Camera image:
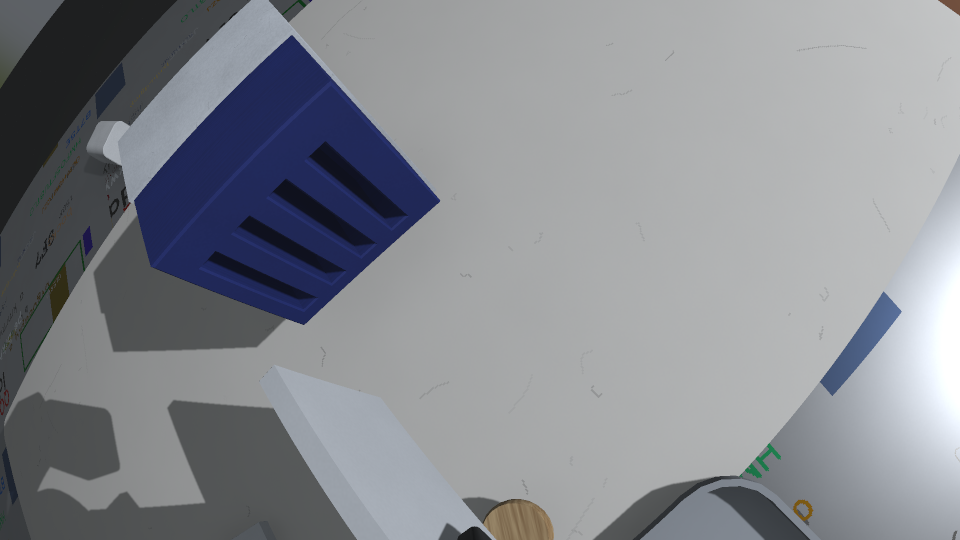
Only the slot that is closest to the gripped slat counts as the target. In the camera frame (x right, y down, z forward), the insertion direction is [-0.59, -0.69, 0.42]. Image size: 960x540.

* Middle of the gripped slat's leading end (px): (327, 390)
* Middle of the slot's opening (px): (264, 285)
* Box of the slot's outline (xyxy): [201, 252, 316, 310]
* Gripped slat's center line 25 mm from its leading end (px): (375, 459)
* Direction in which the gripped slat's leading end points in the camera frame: [-0.64, -0.60, 0.48]
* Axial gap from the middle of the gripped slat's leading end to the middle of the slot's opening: 42.9 mm
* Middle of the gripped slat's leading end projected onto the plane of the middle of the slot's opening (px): (268, 281)

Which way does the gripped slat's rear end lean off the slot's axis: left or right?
Right

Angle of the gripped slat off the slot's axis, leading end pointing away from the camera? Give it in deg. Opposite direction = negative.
6

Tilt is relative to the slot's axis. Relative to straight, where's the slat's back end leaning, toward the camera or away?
It's leaning toward the camera.

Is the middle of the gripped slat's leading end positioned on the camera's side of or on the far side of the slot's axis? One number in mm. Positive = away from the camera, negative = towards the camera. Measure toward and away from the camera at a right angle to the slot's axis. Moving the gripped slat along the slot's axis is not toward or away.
-0.8

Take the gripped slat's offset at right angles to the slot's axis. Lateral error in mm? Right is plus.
1.6 mm

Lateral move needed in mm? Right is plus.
-1.6 mm

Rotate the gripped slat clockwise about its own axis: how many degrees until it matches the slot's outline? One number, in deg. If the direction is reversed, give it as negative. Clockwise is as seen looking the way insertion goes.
-1
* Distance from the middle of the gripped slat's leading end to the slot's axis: 1.8 mm
